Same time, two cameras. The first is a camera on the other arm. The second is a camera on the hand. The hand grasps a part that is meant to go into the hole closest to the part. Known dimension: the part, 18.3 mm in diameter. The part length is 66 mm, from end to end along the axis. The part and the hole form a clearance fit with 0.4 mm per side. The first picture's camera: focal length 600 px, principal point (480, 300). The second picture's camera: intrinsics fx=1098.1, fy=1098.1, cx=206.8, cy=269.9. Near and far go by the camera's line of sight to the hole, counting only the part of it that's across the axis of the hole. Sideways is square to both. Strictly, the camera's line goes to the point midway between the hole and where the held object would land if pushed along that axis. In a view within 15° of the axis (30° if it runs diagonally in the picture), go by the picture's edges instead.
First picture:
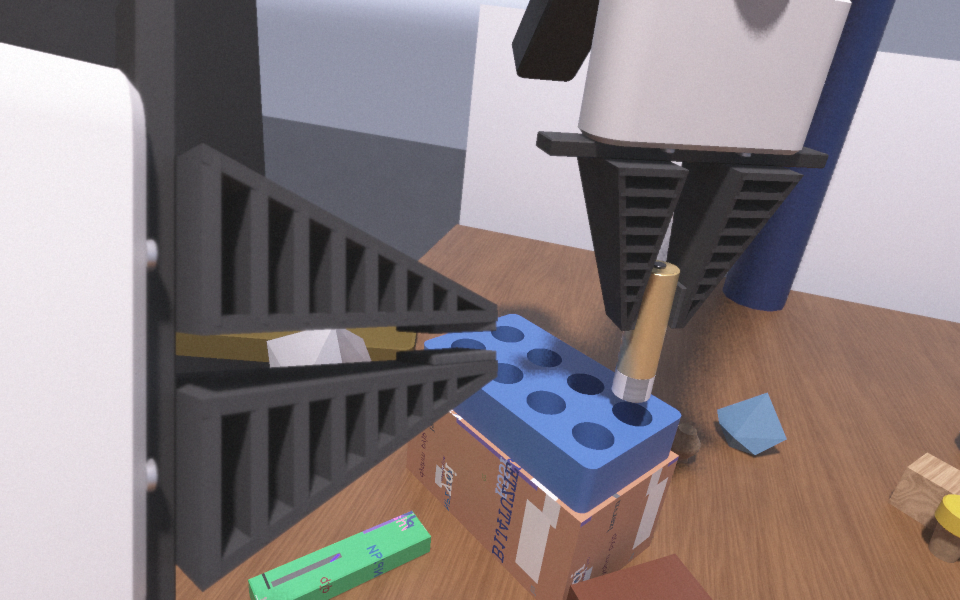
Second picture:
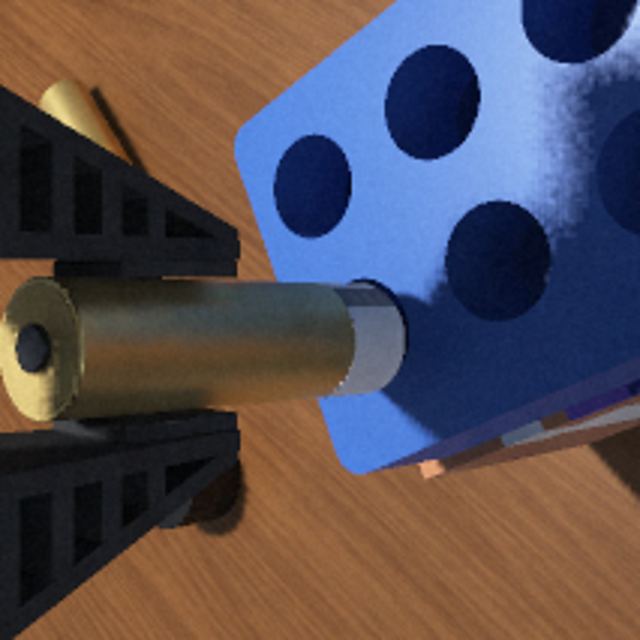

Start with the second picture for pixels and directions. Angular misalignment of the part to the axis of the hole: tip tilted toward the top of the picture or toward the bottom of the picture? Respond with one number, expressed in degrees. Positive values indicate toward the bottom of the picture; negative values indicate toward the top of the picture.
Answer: 1
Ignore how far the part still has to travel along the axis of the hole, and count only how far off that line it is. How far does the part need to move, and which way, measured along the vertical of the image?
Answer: 0.9 mm toward the top
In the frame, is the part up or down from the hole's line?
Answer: It's down from the line in the frame.
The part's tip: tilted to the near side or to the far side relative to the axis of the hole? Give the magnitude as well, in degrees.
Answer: 1 deg to the far side
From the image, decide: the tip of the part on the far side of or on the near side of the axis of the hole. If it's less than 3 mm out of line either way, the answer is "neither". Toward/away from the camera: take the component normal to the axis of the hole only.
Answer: Near side
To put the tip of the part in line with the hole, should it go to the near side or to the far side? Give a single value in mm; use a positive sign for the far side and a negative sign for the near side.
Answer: 5.8
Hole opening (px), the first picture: (632, 413)
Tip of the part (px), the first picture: (630, 392)
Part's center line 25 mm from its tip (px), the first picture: (640, 346)
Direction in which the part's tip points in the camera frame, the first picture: [-0.08, 0.90, 0.43]
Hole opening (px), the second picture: (364, 333)
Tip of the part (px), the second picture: (360, 338)
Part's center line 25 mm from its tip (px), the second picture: (257, 341)
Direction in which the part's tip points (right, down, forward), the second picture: [0.72, 0.02, 0.70]
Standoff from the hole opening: 8.3 mm
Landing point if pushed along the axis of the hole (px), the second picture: (391, 336)
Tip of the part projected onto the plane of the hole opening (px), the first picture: (627, 406)
